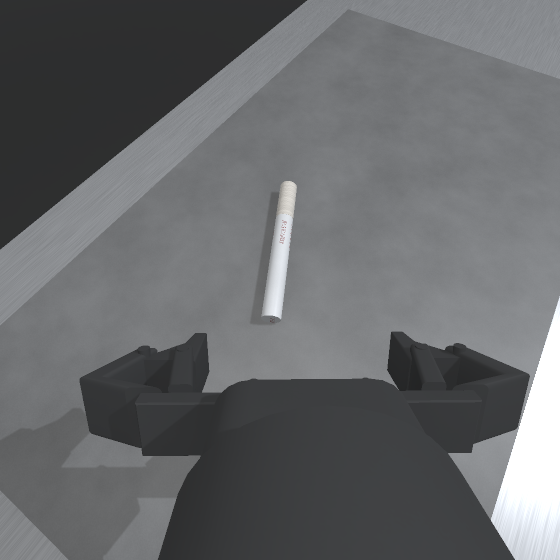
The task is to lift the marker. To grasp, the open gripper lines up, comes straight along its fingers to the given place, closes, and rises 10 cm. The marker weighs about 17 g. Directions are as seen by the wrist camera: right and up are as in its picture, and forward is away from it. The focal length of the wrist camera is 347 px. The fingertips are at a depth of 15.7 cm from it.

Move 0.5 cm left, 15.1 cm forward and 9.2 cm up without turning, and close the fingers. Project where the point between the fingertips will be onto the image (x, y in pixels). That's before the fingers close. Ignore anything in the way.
[283, 213]

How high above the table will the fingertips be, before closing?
2.3 cm

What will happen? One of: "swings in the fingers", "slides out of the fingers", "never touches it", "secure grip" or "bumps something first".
slides out of the fingers
